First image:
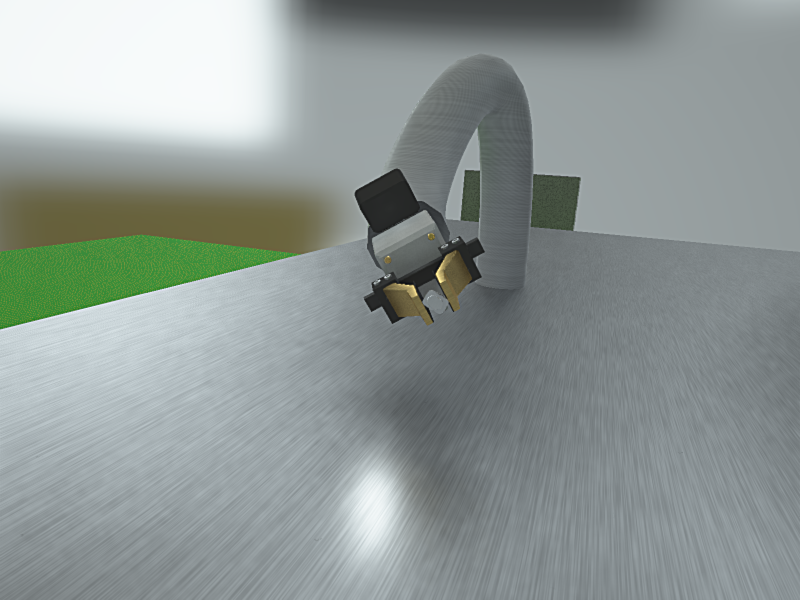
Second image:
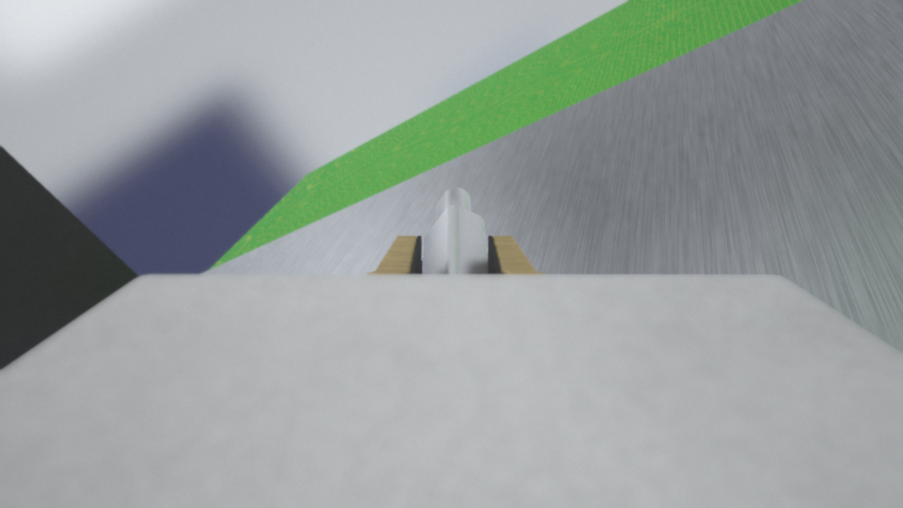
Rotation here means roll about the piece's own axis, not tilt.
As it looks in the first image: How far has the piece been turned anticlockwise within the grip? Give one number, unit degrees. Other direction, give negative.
31
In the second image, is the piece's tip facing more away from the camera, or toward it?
away
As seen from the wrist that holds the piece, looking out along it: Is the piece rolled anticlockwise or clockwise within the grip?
clockwise
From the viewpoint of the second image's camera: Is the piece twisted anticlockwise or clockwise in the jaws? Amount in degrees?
31° clockwise
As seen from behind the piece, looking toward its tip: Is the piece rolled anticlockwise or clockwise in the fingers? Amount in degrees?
31° clockwise
